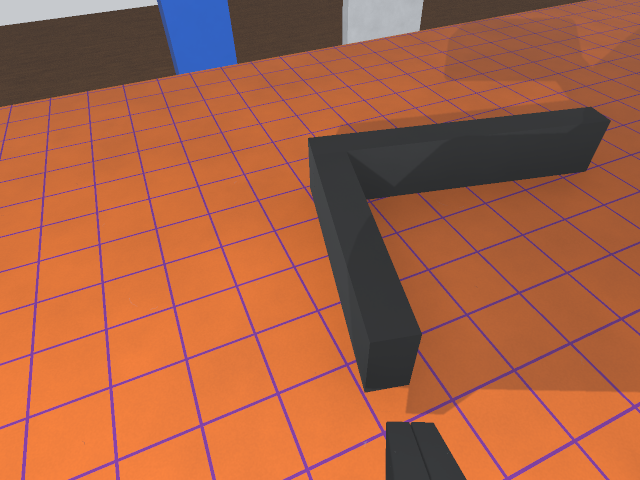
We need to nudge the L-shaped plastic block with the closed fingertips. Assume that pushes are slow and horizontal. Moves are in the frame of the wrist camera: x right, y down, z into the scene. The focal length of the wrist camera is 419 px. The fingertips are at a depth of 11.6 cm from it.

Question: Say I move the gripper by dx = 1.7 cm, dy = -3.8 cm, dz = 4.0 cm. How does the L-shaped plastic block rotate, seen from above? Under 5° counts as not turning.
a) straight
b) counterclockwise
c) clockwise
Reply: a

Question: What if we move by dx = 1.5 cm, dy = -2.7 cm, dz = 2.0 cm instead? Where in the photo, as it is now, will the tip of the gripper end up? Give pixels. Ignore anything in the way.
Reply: (443, 342)

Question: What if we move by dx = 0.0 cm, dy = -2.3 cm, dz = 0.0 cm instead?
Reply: (409, 372)
